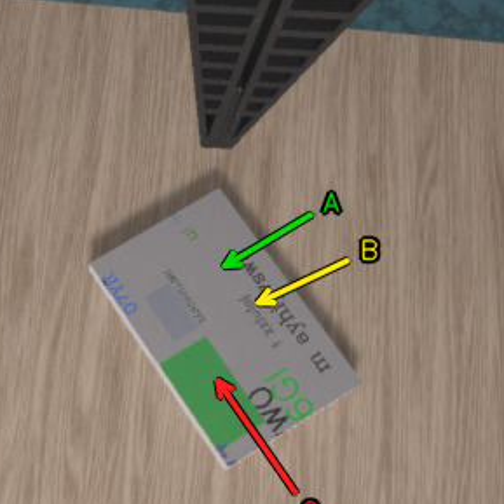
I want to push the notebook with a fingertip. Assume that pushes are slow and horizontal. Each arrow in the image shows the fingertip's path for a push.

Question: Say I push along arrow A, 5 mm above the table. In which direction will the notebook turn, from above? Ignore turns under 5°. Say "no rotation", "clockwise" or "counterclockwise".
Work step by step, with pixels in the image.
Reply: The push goes from [310, 214] to [225, 265].
In the image, it goes mostly left.
The center of mass is at [221, 325].
The push's line passes above the center of mass.
Pushing left, above the center of mass, turns it counterclockwise.
Answer: counterclockwise
